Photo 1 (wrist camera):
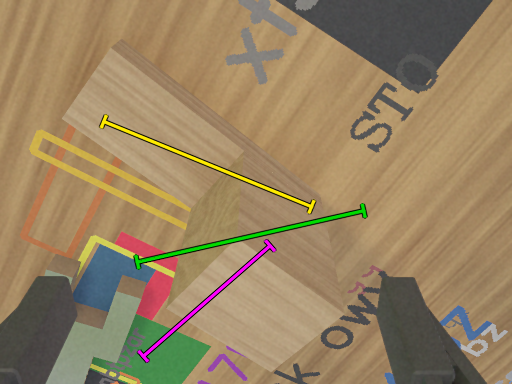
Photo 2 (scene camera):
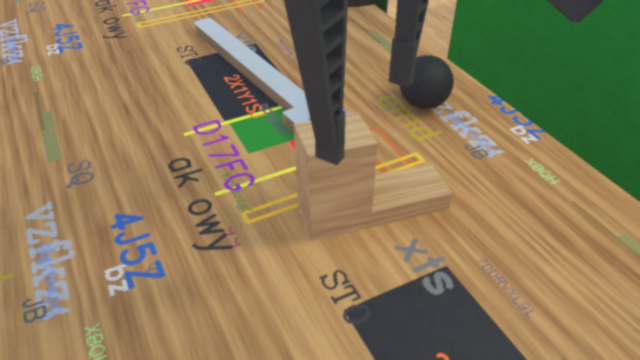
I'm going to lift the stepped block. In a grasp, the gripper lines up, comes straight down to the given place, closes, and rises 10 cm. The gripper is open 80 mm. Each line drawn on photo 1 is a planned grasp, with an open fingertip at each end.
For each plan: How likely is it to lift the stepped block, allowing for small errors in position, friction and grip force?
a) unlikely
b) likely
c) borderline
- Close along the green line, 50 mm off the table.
b
